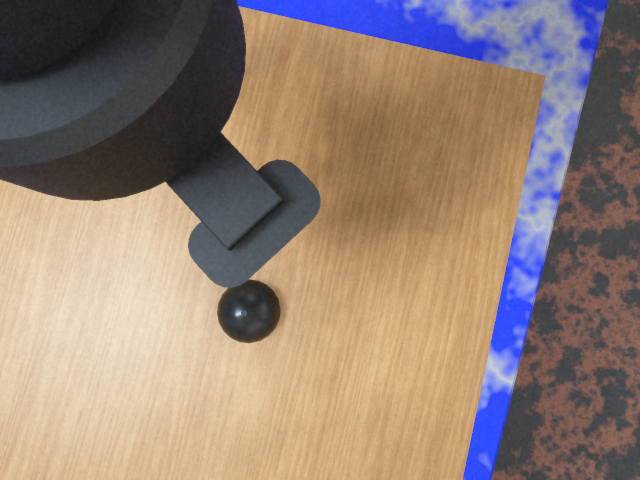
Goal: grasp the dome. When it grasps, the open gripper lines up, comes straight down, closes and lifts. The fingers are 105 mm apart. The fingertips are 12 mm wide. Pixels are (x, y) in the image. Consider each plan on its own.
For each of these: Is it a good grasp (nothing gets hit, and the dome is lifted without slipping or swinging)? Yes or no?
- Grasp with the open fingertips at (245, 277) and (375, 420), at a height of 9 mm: No
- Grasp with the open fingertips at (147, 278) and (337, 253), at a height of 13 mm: No
